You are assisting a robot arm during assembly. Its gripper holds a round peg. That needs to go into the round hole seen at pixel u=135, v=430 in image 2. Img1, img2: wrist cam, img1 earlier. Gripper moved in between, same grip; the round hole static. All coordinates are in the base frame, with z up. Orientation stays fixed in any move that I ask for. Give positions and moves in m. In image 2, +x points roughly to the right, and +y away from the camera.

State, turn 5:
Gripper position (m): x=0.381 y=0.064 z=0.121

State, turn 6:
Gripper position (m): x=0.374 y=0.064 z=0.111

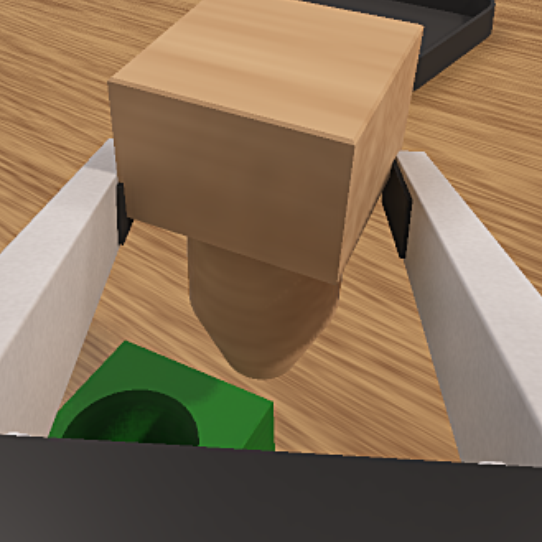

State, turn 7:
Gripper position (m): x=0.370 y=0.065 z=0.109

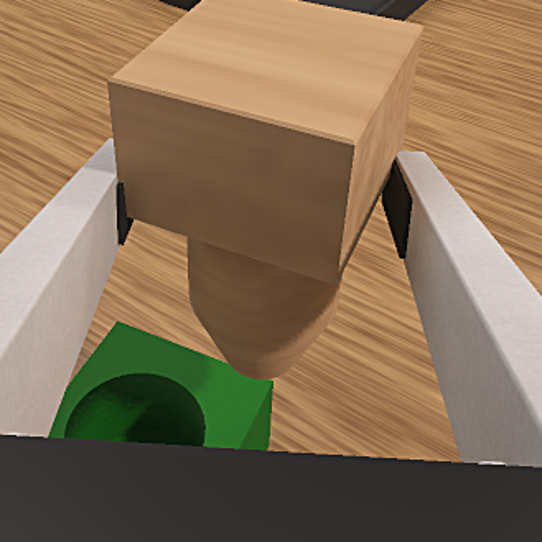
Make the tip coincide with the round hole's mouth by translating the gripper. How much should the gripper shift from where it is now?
x=-0.030 y=-0.002 z=-0.021
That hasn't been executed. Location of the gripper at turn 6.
x=0.374 y=0.064 z=0.111
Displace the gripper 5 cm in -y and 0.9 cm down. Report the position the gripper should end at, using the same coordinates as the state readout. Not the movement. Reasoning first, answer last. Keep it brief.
Now at x=0.370 y=0.065 z=0.109
Move by x=0.000 y=-0.050 z=-0.009
x: 0.370 + 0.000 = 0.370
y: 0.065 - 0.050 = 0.015
z: 0.109 - 0.009 = 0.100
Answer: x=0.370 y=0.015 z=0.100
